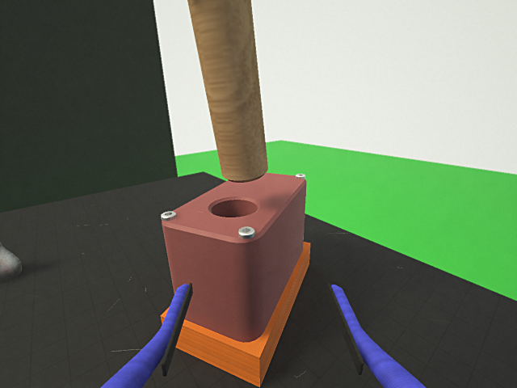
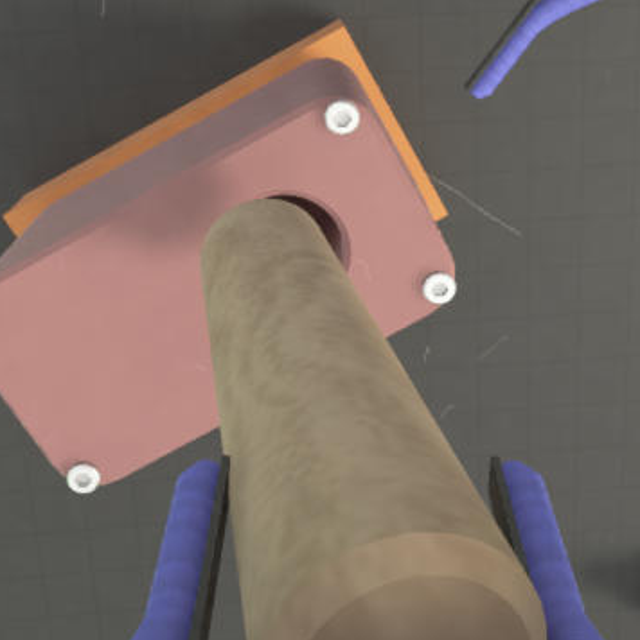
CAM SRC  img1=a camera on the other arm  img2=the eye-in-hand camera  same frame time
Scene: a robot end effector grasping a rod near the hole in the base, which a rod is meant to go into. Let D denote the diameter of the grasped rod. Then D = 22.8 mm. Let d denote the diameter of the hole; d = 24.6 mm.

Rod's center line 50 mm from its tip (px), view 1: [228, 58]

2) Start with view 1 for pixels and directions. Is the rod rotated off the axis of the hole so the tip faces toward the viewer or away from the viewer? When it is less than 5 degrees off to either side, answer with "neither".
Away

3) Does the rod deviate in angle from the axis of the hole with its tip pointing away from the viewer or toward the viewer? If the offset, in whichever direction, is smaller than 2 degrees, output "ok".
Away
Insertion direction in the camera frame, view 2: [-0.06, -0.23, 0.97]
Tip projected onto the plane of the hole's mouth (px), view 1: [246, 208]

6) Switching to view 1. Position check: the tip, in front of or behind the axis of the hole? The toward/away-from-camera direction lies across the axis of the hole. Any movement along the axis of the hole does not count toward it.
In front
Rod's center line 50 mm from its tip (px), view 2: [306, 382]
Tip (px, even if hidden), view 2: [262, 255]
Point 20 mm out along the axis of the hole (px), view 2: [282, 293]
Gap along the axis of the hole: 18 mm
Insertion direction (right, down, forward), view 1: [0.02, 0.94, 0.35]
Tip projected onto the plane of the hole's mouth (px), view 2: [266, 223]
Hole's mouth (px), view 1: [234, 205]
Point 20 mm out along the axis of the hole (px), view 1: [232, 169]
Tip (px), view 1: [245, 174]

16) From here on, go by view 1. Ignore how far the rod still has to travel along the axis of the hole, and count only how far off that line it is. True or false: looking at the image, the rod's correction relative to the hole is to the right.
False

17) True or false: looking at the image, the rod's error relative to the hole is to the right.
True

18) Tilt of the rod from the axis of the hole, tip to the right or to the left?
Right
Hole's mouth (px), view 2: [284, 254]
